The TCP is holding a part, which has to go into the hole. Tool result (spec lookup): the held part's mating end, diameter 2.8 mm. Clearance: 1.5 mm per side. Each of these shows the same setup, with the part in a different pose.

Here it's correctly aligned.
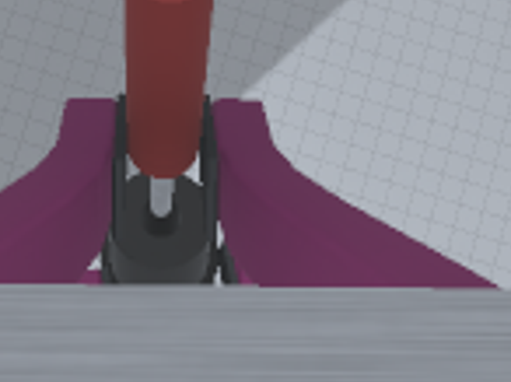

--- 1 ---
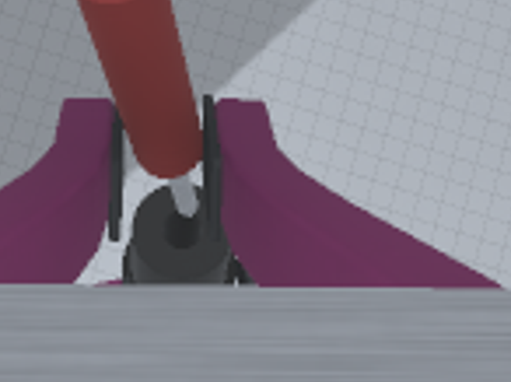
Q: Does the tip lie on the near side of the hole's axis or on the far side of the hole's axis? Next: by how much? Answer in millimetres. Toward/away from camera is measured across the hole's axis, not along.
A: near side, 0.5 mm
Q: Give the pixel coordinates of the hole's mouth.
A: [182, 229]
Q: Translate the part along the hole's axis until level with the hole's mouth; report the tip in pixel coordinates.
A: [188, 233]

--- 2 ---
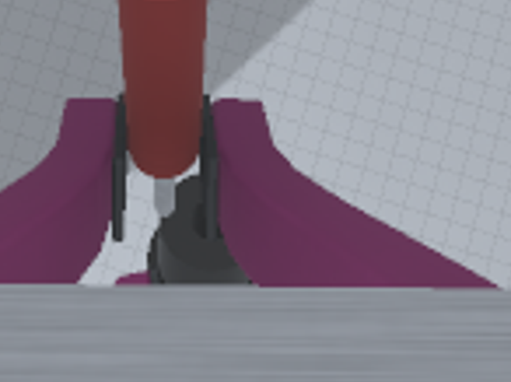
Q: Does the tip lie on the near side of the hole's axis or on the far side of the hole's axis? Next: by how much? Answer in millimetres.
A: near side, 0.9 mm
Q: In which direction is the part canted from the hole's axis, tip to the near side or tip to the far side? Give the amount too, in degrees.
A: 0°
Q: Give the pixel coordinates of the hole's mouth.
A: [211, 219]
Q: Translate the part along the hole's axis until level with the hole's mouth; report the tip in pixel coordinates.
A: [164, 221]
